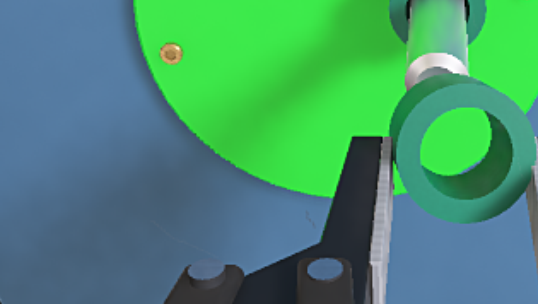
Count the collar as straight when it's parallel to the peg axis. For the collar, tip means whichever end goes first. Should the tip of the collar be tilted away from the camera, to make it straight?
No

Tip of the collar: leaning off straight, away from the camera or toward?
Away

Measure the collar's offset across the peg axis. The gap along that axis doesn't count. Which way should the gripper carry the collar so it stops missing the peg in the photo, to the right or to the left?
It should carry it to the left.

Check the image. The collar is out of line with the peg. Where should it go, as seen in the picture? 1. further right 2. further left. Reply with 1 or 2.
2

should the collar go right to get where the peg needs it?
no

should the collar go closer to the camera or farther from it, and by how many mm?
closer to the camera, 2.8 mm

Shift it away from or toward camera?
Toward

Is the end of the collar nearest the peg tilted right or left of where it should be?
left
